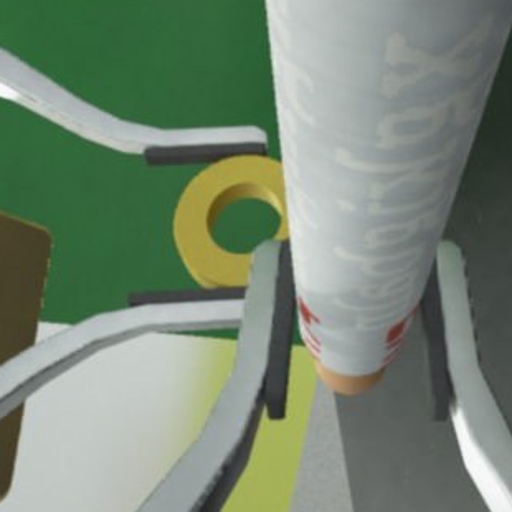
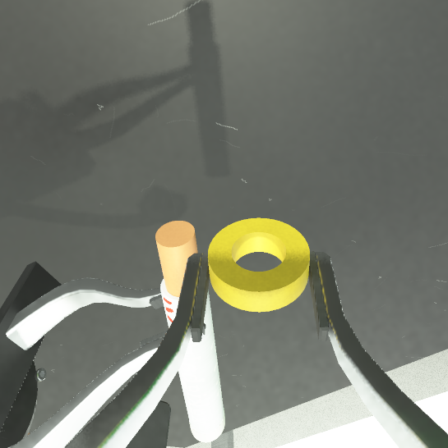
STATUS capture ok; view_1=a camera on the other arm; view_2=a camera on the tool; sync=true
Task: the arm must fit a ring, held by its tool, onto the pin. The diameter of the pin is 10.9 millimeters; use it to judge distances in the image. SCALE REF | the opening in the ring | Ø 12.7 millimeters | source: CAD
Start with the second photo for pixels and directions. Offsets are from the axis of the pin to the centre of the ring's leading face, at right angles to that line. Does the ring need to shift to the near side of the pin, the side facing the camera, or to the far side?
far

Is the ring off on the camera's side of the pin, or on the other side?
the camera's side

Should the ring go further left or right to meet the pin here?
left
